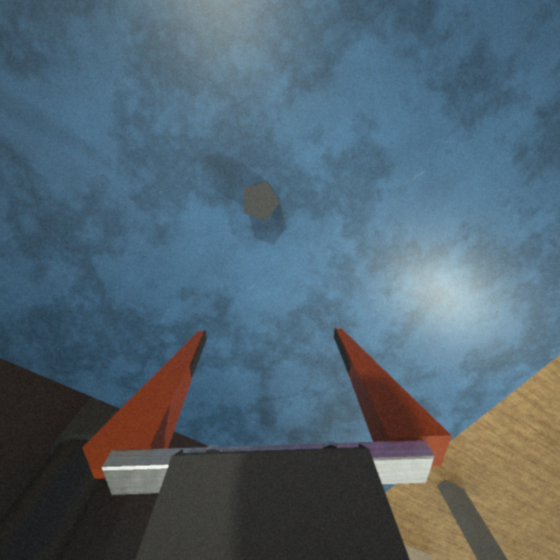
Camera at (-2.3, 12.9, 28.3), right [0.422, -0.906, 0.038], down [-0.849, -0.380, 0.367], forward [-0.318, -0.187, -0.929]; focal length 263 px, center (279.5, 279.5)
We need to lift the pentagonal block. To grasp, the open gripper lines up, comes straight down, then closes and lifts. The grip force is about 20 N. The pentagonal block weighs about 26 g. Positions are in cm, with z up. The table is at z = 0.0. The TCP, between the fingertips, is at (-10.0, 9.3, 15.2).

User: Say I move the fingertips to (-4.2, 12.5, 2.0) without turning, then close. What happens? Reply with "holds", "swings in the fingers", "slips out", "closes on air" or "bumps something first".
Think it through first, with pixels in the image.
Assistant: Open fingertips: (225, 197) and (303, 197)
Their height above the table: 2.0 cm
Way in: clear.
The fingers overlap it by 1.7 cm from their tips.
Width at the pads: 3.2 cm
Once gripped, the pads press on it head-on.
Weight: about 26 g
Center of mass: (260, 199), 0.3 cm horizontally from the middle of where it's gripped
The pads can hold that.
Answer: holds
